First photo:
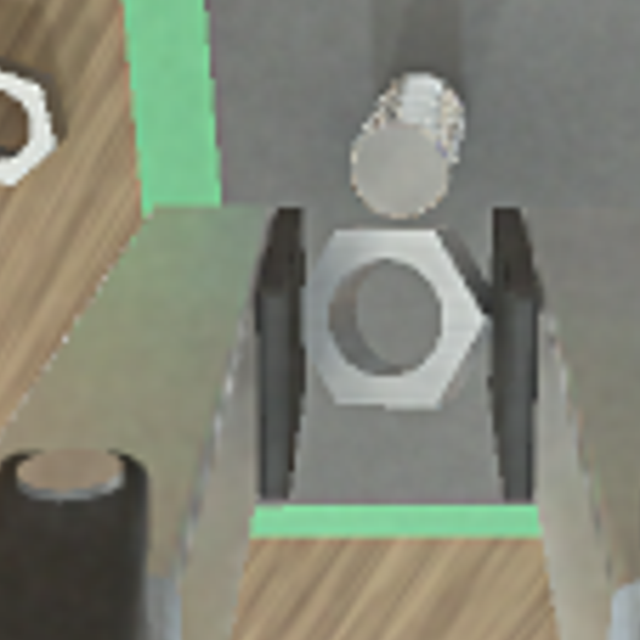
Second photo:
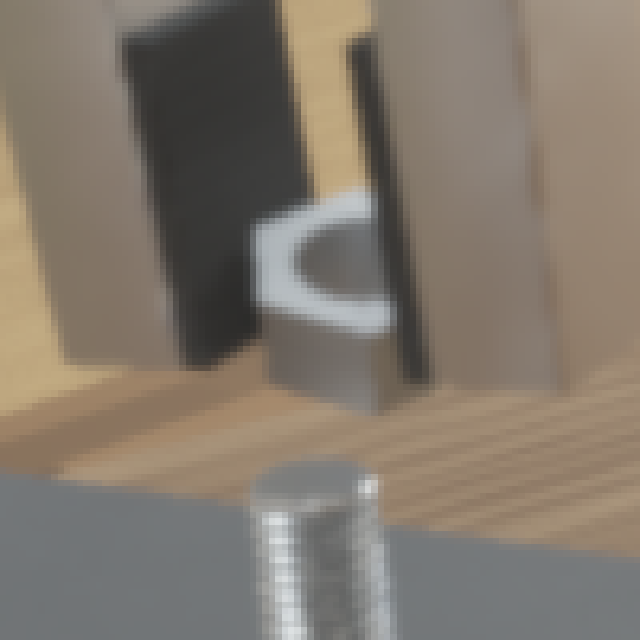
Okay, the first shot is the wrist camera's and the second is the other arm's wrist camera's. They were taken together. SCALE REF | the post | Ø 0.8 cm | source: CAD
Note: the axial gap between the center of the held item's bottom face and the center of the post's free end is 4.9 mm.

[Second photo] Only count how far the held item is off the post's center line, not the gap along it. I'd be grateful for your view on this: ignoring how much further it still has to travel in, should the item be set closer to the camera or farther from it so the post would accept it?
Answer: closer
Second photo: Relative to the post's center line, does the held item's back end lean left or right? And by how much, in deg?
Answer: 2° right
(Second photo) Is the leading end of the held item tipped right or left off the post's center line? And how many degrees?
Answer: 2° left
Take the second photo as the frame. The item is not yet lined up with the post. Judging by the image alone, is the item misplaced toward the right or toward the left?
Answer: Toward the right
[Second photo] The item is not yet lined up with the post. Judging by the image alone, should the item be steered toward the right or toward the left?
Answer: Toward the left
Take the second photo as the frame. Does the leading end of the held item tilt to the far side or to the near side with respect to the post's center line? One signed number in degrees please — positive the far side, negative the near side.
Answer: 17
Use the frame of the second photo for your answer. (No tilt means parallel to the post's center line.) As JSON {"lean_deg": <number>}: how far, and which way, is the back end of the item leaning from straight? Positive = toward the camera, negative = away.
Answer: {"lean_deg": 17}
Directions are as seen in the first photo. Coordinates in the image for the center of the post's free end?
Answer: (398, 171)
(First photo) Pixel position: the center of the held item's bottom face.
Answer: (409, 311)
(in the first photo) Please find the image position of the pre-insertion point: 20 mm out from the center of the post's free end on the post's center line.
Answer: (372, 240)
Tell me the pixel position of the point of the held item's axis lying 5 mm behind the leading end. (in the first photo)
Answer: (391, 316)
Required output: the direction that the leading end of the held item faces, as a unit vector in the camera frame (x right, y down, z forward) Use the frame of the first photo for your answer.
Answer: [0.31, -0.05, 0.95]
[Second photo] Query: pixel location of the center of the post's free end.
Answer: (311, 480)
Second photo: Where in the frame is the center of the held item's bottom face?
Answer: (369, 346)
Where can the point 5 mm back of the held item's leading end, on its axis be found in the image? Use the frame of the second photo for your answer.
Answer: (364, 282)
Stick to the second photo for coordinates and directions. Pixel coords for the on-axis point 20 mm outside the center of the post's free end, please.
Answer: (275, 168)
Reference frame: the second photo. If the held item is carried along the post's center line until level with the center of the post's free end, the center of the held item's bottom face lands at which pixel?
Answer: (376, 420)
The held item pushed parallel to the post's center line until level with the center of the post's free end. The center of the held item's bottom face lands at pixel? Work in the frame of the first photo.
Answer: (415, 292)
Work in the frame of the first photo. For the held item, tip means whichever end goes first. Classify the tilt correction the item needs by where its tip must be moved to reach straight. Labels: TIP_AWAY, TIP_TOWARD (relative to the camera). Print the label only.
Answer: TIP_TOWARD
